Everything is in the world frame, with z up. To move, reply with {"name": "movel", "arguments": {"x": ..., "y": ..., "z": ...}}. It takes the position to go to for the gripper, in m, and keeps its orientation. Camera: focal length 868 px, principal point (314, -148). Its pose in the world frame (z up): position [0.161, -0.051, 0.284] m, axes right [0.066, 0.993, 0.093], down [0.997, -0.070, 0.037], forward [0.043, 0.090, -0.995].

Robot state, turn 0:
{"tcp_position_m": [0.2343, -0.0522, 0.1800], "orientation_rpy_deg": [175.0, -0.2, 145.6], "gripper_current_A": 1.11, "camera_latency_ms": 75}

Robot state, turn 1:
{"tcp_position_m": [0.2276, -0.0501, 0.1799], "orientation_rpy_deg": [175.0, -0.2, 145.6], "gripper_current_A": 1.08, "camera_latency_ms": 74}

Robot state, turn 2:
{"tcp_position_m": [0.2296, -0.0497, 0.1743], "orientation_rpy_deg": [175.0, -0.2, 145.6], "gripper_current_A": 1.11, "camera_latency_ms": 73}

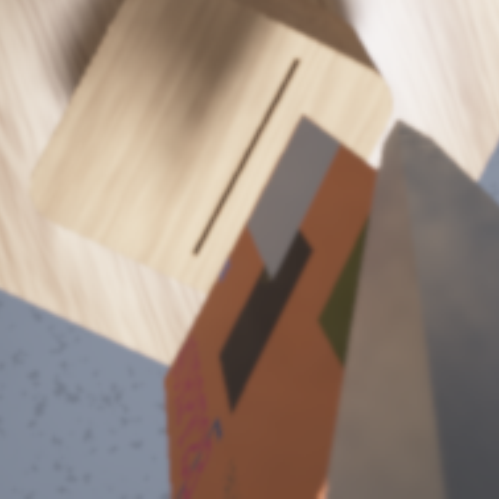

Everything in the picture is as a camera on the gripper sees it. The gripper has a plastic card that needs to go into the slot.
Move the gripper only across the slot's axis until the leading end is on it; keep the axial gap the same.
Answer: {"name": "movel", "arguments": {"x": 0.2311, "y": -0.0474, "z": 0.1743}}

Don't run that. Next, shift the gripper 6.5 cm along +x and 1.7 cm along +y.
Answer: {"name": "movel", "arguments": {"x": 0.2946, "y": -0.0327, "z": 0.1743}}
